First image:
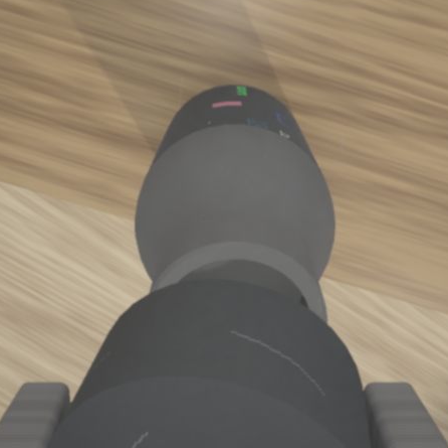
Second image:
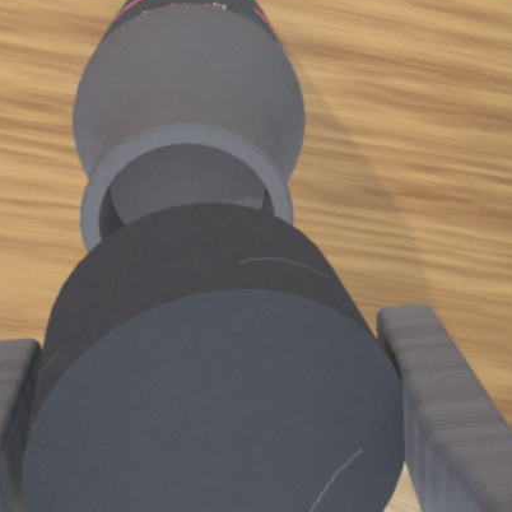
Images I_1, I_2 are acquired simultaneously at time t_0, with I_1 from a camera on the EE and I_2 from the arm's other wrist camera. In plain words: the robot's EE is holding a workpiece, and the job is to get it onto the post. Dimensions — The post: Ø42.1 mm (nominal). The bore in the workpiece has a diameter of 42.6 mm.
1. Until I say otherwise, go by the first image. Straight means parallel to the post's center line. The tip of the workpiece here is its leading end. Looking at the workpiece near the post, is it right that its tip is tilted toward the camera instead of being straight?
Yes
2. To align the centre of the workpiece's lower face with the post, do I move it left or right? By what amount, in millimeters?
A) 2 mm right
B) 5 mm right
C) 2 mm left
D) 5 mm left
A
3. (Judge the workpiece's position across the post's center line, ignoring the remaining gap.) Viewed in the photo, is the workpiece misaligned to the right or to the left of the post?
Left
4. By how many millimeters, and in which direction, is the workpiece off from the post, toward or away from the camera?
5 mm toward the camera
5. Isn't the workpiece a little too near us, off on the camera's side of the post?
Yes
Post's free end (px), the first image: (235, 326)
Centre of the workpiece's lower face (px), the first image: (226, 392)
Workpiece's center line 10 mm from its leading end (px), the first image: (218, 440)
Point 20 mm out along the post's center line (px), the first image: (236, 391)
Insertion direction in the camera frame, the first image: [0.03, -0.29, 0.96]
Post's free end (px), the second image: (187, 224)
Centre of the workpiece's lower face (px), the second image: (200, 341)
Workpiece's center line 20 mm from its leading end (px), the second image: (221, 450)
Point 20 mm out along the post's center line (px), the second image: (185, 291)
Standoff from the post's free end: 26 mm
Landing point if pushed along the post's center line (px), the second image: (199, 245)
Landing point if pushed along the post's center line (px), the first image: (227, 307)
